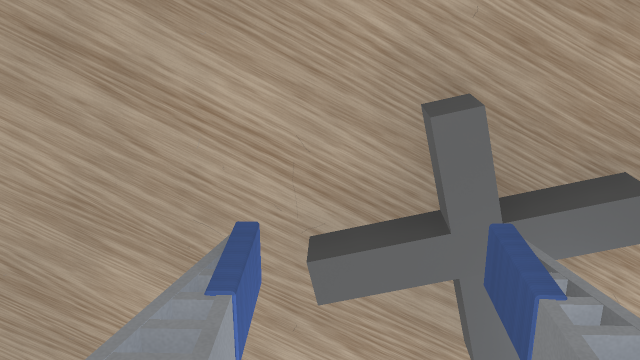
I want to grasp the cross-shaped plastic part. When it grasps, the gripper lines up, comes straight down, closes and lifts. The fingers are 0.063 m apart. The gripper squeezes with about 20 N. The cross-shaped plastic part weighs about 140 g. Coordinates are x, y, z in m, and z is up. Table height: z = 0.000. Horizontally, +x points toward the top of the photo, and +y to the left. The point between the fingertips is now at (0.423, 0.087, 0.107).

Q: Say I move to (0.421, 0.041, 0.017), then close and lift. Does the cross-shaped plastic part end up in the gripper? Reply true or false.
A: true

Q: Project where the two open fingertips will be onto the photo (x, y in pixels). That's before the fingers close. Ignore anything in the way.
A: (395, 168) and (544, 169)

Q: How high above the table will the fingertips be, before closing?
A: 0.017 m

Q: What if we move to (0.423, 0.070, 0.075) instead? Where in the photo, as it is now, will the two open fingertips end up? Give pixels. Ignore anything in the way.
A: (324, 212) and (515, 214)

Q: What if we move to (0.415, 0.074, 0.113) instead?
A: (304, 287) and (534, 290)
